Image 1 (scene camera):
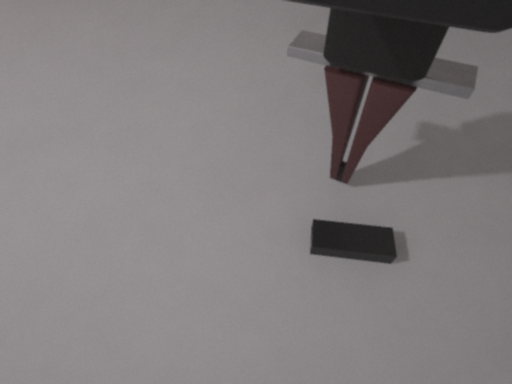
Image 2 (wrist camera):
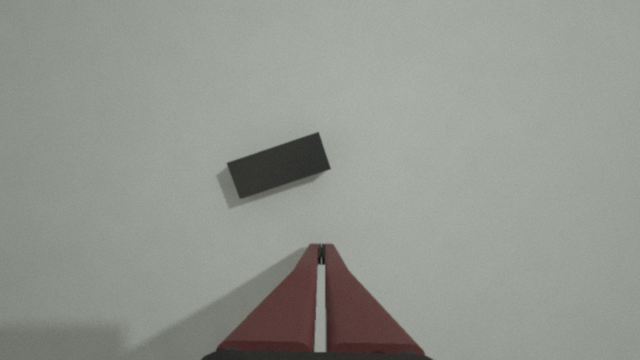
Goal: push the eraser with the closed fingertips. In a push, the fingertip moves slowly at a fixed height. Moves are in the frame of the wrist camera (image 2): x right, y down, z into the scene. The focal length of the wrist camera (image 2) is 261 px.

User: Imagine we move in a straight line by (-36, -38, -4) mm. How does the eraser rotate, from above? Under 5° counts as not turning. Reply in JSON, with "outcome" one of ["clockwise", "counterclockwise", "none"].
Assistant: {"outcome": "clockwise"}

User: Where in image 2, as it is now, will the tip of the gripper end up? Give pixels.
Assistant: (256, 179)
